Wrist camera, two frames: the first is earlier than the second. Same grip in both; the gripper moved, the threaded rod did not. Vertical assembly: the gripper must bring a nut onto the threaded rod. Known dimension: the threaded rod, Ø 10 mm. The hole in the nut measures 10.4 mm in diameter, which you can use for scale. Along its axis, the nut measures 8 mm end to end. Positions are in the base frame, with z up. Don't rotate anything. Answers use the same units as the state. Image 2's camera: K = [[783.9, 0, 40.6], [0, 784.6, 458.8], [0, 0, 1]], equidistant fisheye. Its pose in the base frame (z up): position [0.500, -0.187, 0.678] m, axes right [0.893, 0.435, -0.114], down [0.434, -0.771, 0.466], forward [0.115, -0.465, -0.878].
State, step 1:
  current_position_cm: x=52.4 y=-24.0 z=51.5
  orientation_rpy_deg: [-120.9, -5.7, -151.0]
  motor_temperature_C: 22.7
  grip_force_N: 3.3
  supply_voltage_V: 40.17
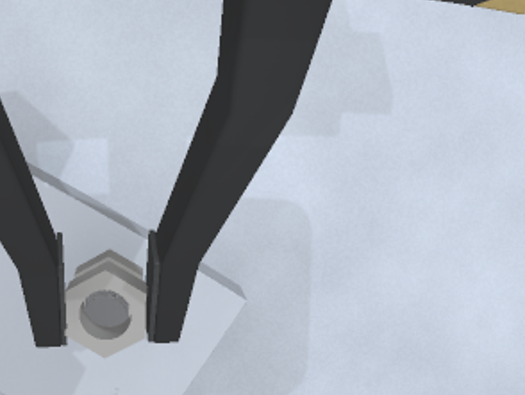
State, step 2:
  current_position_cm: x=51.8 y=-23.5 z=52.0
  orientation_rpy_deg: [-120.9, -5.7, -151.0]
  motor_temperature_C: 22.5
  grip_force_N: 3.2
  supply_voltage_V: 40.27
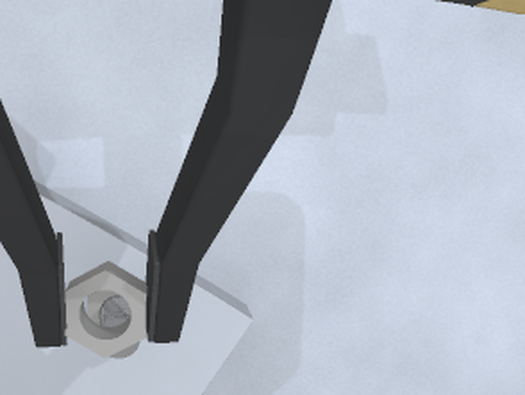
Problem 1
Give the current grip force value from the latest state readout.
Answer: 3.2 N

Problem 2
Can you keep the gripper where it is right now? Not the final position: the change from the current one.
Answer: x=0.0 y=0.0 z=0.0
